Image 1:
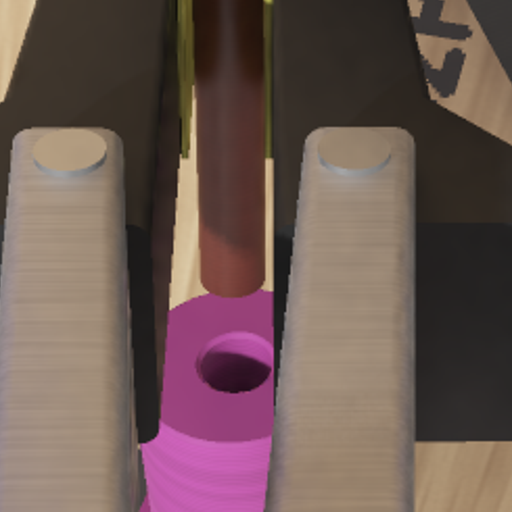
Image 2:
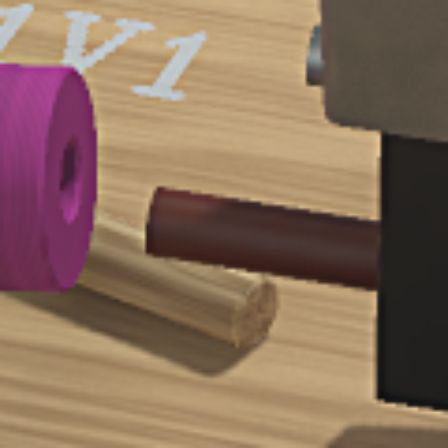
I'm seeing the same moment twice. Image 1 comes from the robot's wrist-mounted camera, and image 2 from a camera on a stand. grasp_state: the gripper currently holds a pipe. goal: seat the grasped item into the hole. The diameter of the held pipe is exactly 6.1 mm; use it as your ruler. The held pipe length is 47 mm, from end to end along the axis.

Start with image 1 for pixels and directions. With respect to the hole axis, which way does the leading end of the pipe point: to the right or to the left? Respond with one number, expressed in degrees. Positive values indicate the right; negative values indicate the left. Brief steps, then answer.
Leading end at x=232, y=276
20 mm back along its center line: x=229, y=98
If it were straight, that would be at x=217, y=113
The difference has a component of 14.4 px to the right
At about 11.54 px/mm, that's 14.4 / 11.54 = 1.2 mm
Its tail end leans asin(1.2 / 20) = 3° that way, so its leading end points to the left
Answer: -3

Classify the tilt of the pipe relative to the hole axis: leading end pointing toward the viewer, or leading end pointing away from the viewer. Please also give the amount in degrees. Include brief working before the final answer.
If it were straight, the pipe would be seen about 45° from end-on
It's seen about 51° from end-on
Its tail end leans 51 - 45 = 6° away from the viewer, so its leading end points toward the viewer
Answer: Toward, 6 degrees

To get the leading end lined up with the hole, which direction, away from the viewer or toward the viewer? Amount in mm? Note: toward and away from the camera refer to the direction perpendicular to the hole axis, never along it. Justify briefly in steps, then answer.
Image 1: leading end at x=232, y=276, hole at x=236, y=362
Image 2: leading end at x=153, y=221, hole at x=71, y=179
Let g be the gap along the axis, d the offset away from image 1's camera, and s the offset to the right in image 1
s ≈ 0.5 mm
In image 1 it looks 7.8 mm out along the axis: 0.67 g + 0.74 d = 7.8
In image 2 it looks 7.3 mm out along the axis: 0.97 g + 0.18 d - 0.17 s = 7.3
Solving: g = 6.8 mm, d = 4.4 mm
Answer: Toward, 4.4 mm
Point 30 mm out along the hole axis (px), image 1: x=212, y=117
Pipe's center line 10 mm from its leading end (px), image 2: x=265, y=238
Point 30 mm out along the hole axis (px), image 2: x=414, y=191
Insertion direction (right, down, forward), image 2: [-0.97, -0.04, 0.22]
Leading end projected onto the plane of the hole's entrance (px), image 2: x=78, y=218
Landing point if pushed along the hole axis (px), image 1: x=237, y=327
